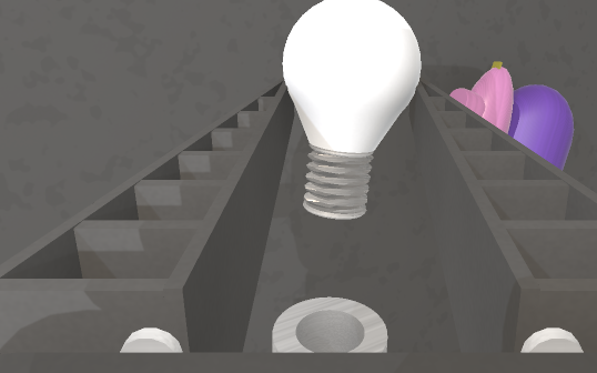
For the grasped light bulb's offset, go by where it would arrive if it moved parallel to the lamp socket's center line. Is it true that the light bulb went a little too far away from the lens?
Yes
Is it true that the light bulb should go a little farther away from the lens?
No
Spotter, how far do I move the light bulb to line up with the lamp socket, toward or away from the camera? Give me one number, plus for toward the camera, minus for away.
+10.6 mm
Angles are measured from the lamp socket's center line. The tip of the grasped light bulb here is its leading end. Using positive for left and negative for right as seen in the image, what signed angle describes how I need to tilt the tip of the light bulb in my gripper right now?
-5°
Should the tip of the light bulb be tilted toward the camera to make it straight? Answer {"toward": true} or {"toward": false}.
{"toward": false}
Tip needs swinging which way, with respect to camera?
Away from the camera.
